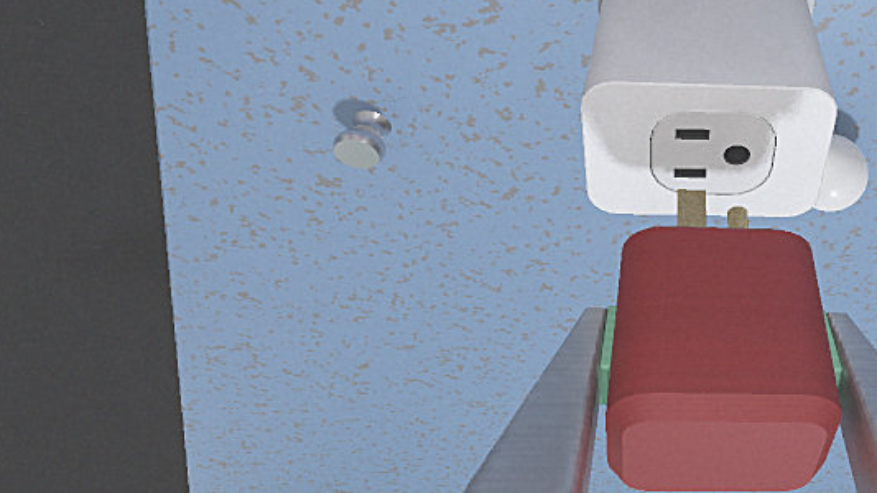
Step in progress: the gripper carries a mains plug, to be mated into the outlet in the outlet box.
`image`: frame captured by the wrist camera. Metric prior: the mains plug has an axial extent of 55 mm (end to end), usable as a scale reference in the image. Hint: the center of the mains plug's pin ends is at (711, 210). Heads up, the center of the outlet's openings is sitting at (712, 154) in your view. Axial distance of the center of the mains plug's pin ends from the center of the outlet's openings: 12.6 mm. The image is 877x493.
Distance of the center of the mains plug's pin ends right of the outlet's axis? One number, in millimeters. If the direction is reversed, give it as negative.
-1
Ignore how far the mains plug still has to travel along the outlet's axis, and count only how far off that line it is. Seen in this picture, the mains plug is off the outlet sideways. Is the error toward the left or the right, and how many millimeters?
Toward the left, 1 mm
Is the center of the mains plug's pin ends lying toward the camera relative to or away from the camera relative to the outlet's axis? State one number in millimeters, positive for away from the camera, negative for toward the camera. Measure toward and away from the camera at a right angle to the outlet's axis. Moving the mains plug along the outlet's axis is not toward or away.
6
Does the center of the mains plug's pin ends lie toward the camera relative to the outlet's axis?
No
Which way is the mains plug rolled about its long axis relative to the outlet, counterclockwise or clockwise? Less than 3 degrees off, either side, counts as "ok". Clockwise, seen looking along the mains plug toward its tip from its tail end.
ok
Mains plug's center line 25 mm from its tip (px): (715, 304)
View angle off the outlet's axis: 43 degrees
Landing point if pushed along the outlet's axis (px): (710, 172)
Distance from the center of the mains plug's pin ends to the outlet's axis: 6 mm
